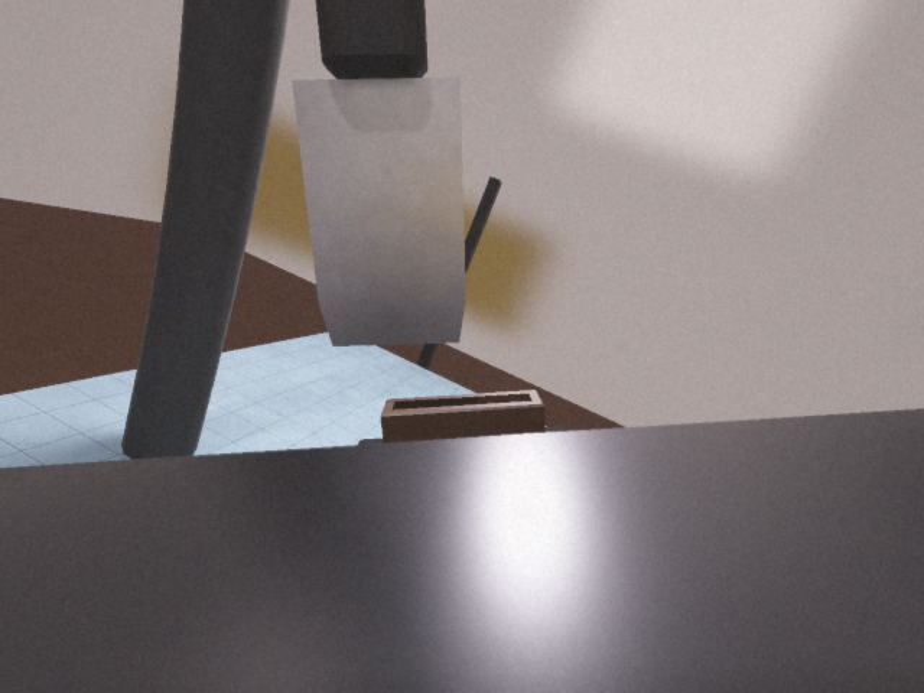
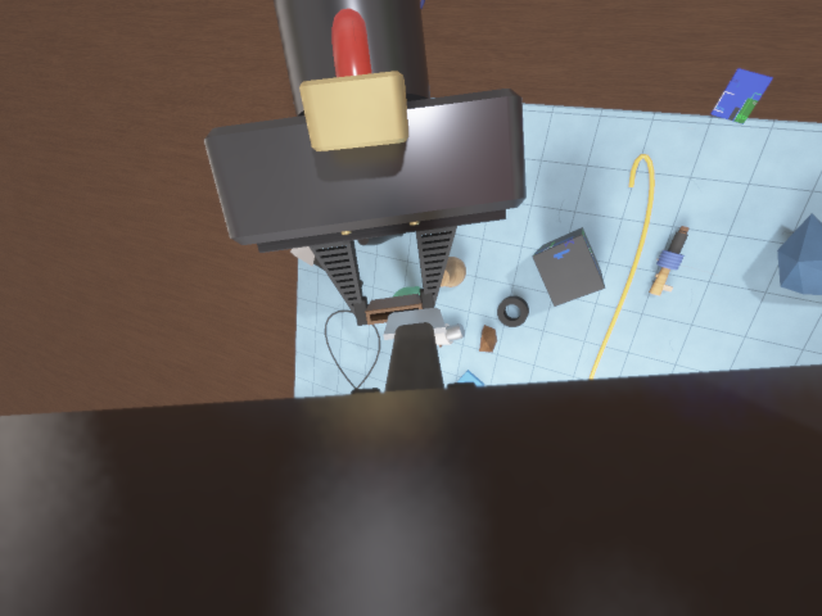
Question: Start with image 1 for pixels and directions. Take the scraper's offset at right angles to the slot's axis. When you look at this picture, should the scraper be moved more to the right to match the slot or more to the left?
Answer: right
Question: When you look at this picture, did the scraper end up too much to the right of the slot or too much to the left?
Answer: left
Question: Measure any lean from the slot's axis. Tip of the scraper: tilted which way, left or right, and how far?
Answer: 2° to the left
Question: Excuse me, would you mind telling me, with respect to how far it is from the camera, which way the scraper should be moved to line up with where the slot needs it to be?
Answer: Farther from the camera
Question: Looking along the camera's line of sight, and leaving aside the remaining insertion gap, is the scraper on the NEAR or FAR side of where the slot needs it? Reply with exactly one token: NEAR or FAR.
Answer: NEAR
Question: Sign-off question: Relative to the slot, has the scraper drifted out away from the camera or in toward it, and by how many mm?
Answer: In toward the camera, 2.2 mm
